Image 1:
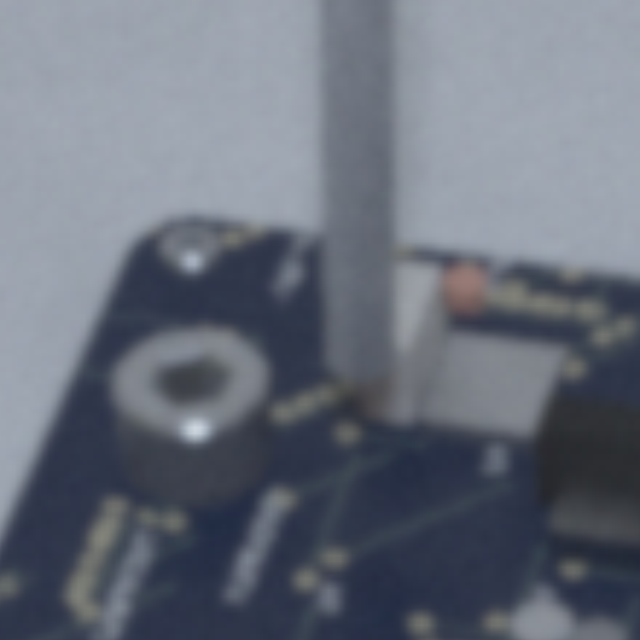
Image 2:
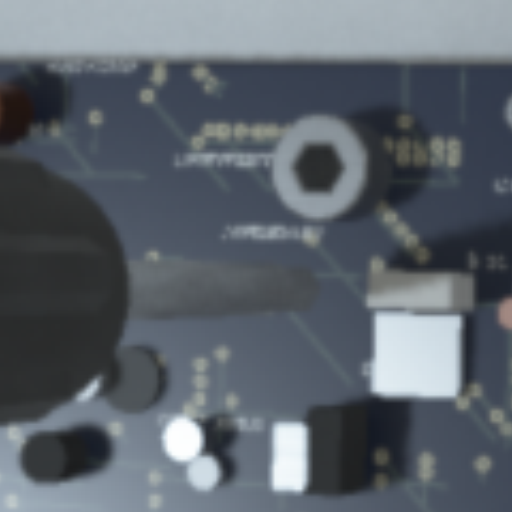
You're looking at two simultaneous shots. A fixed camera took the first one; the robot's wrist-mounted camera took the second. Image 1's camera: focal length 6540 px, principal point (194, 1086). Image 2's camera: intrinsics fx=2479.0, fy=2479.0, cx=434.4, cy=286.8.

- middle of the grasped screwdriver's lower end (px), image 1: (360, 366)
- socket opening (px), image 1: (190, 378)
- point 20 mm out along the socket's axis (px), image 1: (172, 169)
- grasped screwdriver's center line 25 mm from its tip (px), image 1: (357, 71)
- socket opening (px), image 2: (317, 167)
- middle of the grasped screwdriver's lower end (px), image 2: (298, 288)
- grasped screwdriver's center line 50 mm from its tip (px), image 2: (145, 290)
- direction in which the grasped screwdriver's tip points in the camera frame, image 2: [0.22, 0.00, 0.98]
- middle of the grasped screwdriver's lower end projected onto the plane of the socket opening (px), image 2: (312, 288)
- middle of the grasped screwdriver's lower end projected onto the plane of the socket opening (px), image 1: (363, 404)
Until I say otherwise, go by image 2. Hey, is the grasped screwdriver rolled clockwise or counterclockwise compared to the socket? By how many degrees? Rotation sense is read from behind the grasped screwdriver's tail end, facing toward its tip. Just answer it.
counterclockwise, 2 deg
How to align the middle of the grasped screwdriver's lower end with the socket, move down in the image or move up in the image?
up
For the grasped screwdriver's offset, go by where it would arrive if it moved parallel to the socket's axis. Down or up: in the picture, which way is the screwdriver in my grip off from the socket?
down
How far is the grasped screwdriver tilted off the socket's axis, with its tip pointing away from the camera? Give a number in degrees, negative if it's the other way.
+8
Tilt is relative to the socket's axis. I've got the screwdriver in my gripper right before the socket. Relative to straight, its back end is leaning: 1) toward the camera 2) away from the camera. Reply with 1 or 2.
1
